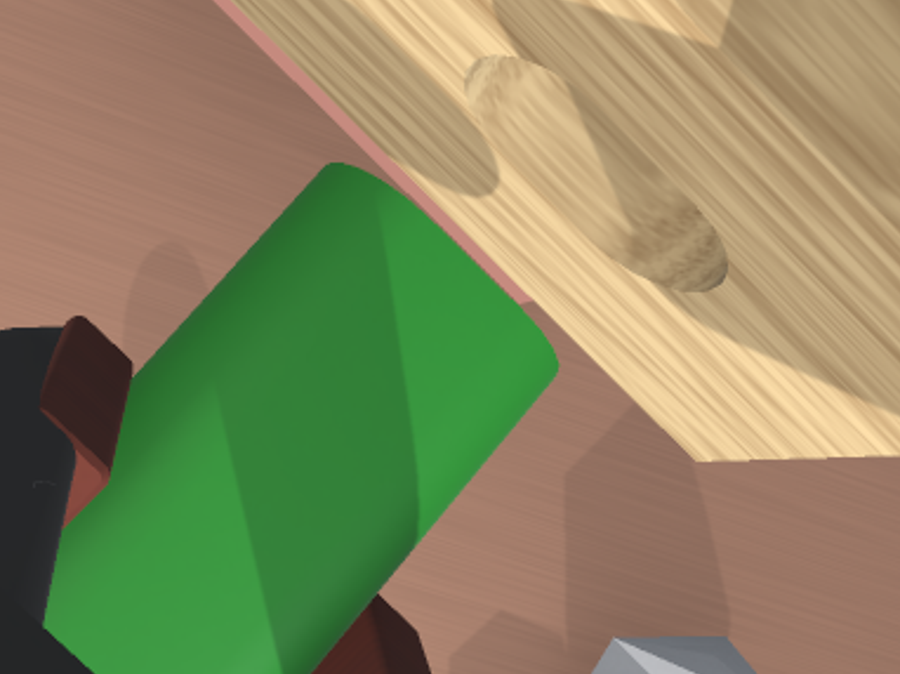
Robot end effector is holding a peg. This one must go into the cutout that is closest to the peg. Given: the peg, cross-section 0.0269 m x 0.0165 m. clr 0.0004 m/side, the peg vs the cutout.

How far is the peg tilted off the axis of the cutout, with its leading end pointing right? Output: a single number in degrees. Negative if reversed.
0.6
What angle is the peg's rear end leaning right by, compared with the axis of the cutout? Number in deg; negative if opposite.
-0.6
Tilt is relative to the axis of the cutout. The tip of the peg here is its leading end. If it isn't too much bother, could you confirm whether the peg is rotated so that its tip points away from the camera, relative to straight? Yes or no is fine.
No
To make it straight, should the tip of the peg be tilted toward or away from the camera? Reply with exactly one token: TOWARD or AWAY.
AWAY
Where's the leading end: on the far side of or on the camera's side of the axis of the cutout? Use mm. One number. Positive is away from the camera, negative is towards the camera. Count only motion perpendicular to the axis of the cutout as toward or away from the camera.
7.3
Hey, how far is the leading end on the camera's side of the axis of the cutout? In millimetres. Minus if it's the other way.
-7.3
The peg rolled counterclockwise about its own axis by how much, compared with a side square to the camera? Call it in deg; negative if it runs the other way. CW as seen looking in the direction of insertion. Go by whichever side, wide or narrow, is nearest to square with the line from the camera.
-12.8
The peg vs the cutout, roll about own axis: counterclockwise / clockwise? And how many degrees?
0.0°
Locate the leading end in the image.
[437, 272]
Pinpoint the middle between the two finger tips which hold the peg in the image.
[212, 515]
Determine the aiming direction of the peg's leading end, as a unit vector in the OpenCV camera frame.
[0.66, -0.72, 0.23]
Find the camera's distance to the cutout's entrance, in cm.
13.9 cm
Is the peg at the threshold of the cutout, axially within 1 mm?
no
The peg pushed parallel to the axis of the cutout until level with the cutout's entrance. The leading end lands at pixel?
[523, 171]
